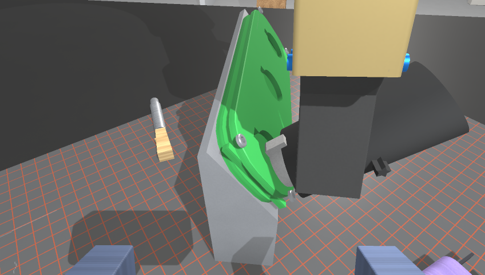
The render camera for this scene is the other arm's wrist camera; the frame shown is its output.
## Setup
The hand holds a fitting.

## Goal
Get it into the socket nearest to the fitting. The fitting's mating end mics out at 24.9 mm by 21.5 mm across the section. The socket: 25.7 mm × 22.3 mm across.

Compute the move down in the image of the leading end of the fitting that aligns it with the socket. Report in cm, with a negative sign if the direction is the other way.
-0.81
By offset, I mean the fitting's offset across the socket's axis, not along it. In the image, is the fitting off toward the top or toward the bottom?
Bottom
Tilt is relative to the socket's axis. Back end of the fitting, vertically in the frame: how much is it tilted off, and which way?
3°, up
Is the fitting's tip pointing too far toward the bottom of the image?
Yes
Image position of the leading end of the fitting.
(280, 166)
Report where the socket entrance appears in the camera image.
(271, 151)
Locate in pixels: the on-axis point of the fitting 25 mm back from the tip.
(329, 143)
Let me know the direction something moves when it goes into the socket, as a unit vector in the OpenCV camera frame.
[-0.81, 0.38, 0.45]
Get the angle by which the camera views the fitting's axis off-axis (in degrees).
72
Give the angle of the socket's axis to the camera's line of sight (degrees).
67
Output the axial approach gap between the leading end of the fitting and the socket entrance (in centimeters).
0.11
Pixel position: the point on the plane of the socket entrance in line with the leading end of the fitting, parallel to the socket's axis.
(278, 167)
